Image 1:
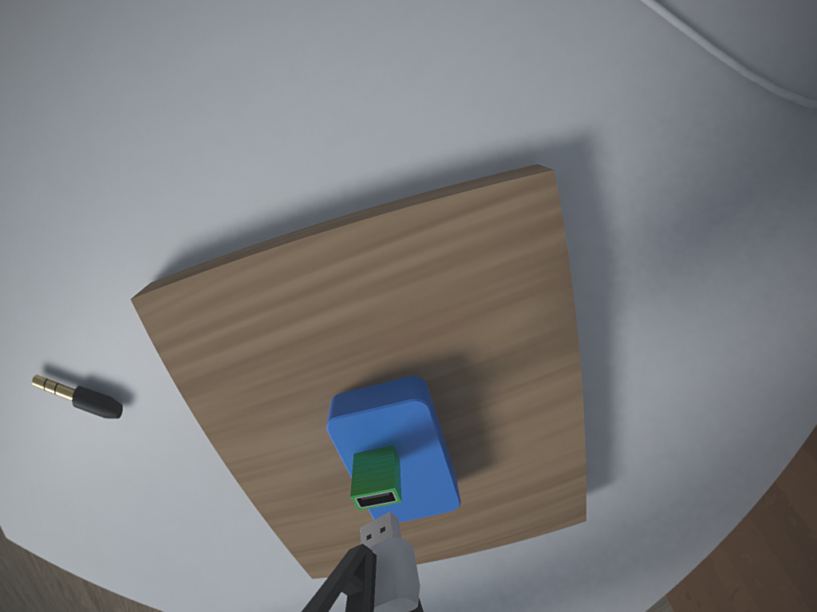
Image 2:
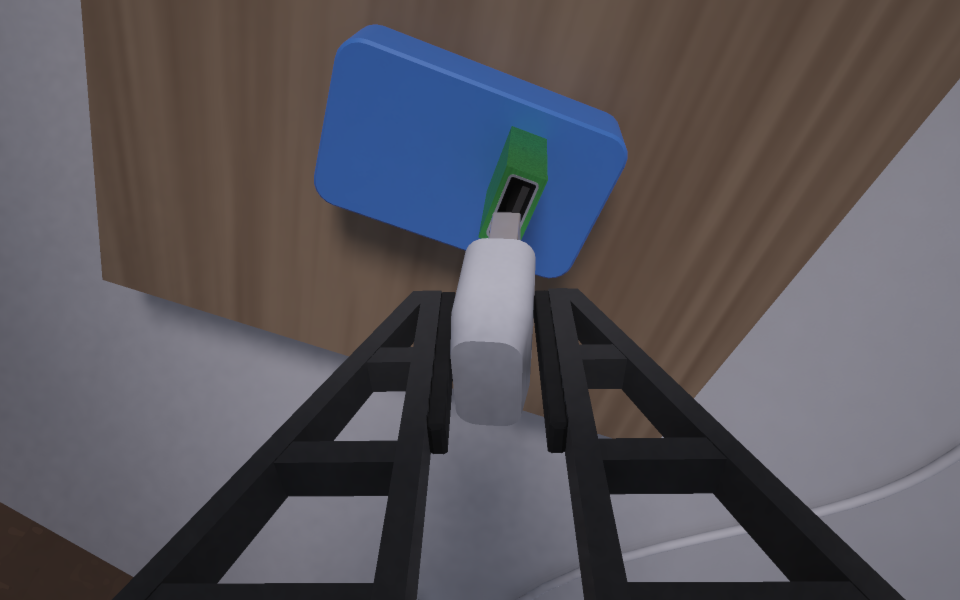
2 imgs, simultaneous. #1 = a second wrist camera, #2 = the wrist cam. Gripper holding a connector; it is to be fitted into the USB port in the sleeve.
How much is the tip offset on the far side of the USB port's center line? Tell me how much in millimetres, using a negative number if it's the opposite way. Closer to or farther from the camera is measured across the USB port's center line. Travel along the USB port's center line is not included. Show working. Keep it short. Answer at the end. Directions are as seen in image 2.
Image 2: tip at x=506, y=242, USB port at x=511, y=210
Image 1: tip at x=379, y=522, USB port at x=376, y=499
Let g be the gap along the axis, d the offset away from image 2's camera, and s the offset to the right in image 2
s ≈ -0.3 mm
In image 2 it looks 5.4 mm out along the axis: 0.44 g + 0.9 d = 5.4
In image 1 it looks 7.4 mm out along the axis: 0.76 g - 0.37 d - 0.54 s = 7.4
Solving: g = 10.1 mm, d = 1.1 mm
Final answer: 1.1
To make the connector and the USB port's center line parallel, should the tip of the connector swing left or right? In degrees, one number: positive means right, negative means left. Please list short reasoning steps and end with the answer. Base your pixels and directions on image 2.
Tip at x=506, y=242
30 mm back along its center line: x=489, y=374
If it were straight, that would be at x=495, y=361
The difference has a component of 5.1 px left
At about 7.9 px/mm, that's 5.1 / 7.9 = 0.6 mm
Its back end leans asin(0.6 / 30) = 1° that way, so its tip points right
Final answer: -1
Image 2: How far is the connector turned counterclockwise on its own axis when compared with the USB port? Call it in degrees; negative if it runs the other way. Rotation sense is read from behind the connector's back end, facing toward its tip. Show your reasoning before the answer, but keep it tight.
Across its tip, its midline runs from x=493, y=242 to x=520, y=243
Matched to the USB port, that would run from x=494, y=238 to x=519, y=247
So it's rolled about 21° counterclockwise
Final answer: 21
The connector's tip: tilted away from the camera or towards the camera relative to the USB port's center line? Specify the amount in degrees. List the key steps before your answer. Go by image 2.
Tip at x=506, y=242
30 mm back along its center line: x=489, y=374
If it were straight, that would be at x=495, y=361
The difference has a component of 13.9 px away from the camera
At about 5.88 px/mm, that's 13.9 / 5.88 = 2.4 mm
Its back end leans asin(2.4 / 30) = 5° that way, so its tip points towards the camera
Final answer: 5° towards
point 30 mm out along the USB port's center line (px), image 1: x=375, y=576
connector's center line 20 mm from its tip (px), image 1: x=384, y=575
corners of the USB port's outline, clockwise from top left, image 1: x=356, y=498, x=391, y=491, x=396, y=500, x=360, y=507
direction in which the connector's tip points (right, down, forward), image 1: [-0.12, -0.38, 0.92]
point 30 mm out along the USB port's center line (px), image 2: x=502, y=307
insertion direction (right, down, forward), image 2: [0.09, -0.59, 0.81]
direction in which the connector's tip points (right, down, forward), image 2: [0.11, -0.65, 0.76]
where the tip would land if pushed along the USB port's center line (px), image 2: x=509, y=215
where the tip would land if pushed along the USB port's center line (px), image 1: x=379, y=499
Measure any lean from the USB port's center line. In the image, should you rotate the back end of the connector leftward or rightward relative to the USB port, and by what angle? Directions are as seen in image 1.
Leftward, 4°
